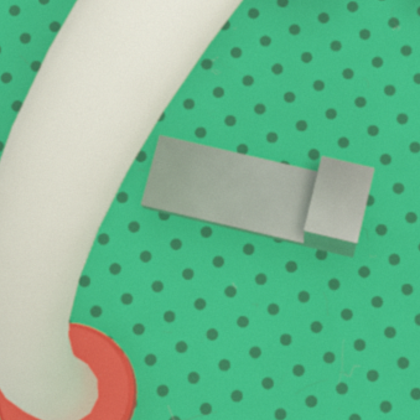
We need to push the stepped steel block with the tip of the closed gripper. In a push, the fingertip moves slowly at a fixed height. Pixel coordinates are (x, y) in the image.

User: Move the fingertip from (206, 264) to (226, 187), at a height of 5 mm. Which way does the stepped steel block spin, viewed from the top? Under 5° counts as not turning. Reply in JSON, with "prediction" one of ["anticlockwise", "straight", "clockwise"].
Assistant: {"prediction": "clockwise"}
